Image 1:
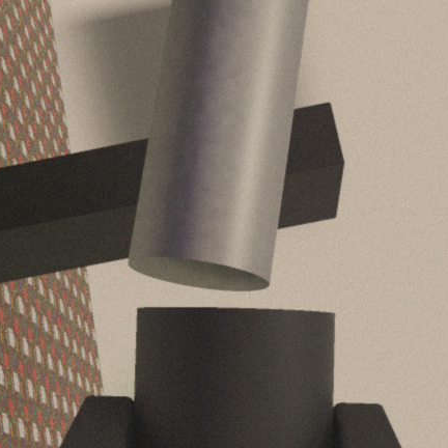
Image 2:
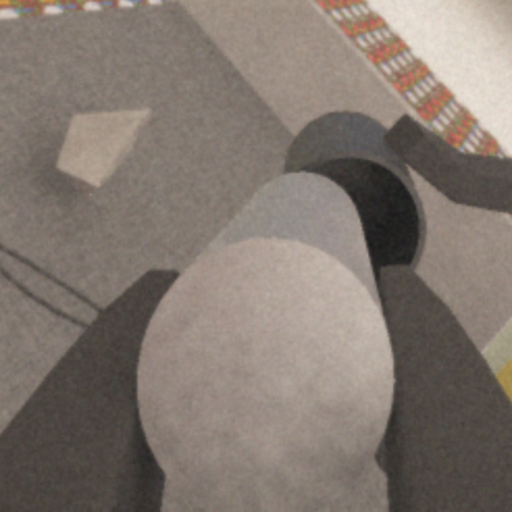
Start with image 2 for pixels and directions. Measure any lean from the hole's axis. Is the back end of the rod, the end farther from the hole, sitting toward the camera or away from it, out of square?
Toward the camera

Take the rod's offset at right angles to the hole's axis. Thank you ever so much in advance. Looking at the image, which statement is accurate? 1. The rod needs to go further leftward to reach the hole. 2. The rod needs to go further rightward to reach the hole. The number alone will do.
2

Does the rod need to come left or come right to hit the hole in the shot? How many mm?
Right, 9.6 mm

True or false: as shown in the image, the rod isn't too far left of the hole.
False
